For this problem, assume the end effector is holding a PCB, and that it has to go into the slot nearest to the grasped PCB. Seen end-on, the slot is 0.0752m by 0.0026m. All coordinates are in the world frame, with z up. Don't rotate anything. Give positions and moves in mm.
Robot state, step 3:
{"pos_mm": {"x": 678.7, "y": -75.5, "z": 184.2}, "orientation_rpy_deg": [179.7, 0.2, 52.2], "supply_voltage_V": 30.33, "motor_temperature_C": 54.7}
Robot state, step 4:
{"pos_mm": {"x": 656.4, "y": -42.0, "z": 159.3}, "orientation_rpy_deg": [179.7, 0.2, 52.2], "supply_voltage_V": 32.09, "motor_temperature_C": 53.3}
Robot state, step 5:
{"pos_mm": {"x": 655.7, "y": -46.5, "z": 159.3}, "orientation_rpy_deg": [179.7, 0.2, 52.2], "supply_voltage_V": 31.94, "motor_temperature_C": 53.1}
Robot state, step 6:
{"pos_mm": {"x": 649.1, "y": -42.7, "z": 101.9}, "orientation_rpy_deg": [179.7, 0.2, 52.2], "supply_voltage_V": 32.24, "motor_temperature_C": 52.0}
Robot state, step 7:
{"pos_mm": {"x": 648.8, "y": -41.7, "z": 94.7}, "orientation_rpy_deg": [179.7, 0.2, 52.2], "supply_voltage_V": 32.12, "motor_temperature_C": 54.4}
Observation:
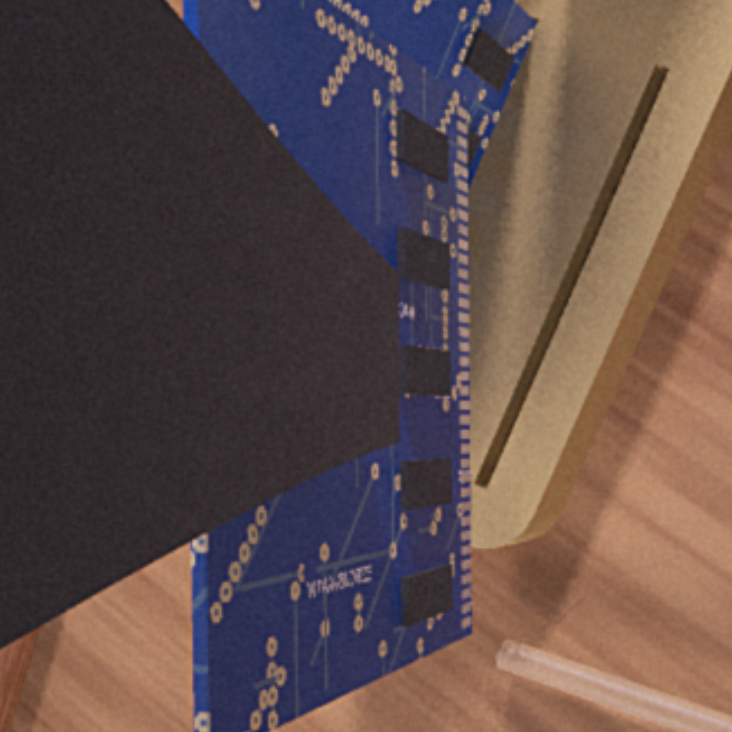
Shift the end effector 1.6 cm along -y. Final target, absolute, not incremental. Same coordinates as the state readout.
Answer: {"x": 648.8, "y": -57.7, "z": 94.7}

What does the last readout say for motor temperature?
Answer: 54.4 C
